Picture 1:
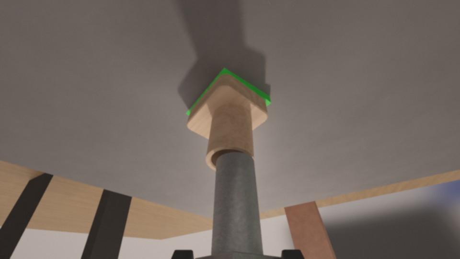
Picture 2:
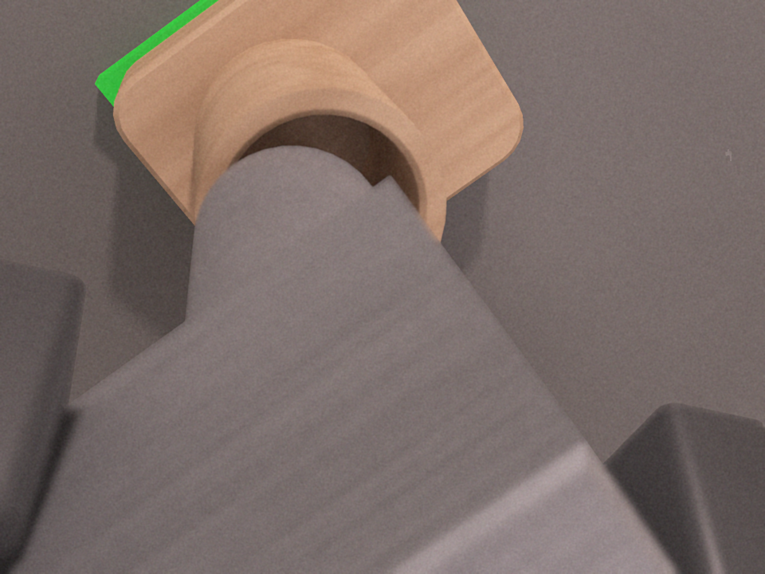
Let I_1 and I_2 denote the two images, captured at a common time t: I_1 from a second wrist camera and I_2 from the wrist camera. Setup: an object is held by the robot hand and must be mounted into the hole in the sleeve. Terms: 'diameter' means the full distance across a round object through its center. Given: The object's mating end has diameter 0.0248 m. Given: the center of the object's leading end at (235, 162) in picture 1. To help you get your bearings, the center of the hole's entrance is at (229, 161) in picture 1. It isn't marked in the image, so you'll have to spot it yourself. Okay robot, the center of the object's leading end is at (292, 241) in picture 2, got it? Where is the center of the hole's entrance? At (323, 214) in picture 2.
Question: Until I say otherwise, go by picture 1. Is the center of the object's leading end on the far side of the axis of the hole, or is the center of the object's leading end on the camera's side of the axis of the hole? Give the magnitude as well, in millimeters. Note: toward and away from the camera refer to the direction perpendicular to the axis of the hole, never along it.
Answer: camera's side, 3.6 mm
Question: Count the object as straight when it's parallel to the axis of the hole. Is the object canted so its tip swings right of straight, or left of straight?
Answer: Left
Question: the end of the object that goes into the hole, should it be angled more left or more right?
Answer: right
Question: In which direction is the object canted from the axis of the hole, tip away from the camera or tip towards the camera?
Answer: towards
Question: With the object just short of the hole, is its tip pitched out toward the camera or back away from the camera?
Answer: Out toward the camera
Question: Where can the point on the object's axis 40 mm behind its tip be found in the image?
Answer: (236, 231)
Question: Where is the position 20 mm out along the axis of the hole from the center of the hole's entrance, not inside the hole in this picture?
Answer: (228, 189)
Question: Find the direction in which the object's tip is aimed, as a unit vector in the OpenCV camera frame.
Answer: [0.00, -0.75, 0.66]
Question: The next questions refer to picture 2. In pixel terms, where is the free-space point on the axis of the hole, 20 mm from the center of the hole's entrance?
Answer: (346, 271)
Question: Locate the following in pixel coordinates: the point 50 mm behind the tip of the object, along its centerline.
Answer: (336, 430)
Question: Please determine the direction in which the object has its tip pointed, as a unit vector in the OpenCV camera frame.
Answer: [-0.16, -0.34, 0.93]
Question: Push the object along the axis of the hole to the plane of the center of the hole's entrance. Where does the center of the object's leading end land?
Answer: (289, 233)
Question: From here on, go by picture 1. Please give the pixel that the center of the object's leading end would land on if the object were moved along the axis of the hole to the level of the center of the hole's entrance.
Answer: (235, 158)
